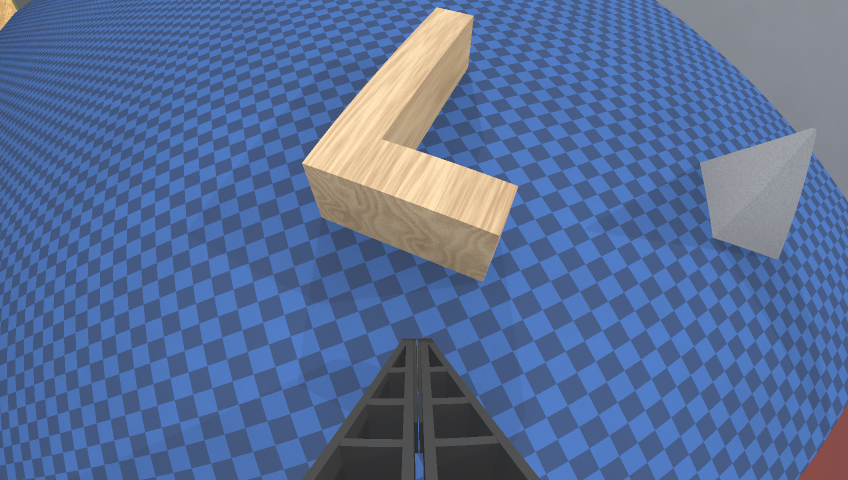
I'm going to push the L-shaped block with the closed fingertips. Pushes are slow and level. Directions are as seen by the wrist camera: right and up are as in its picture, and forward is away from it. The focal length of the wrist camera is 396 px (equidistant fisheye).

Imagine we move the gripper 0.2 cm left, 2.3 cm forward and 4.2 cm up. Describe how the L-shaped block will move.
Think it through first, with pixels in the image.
The push goes from [417, 353] to [413, 216].
In the image, it goes mostly up.
The center of mass is at [412, 127]. Projected to the push's height, it's at [412, 140].
The push's line passes through the center of mass.
Pushing up, through the center of mass, slides it with almost no turn.
Answer: It slides along with almost no turn.
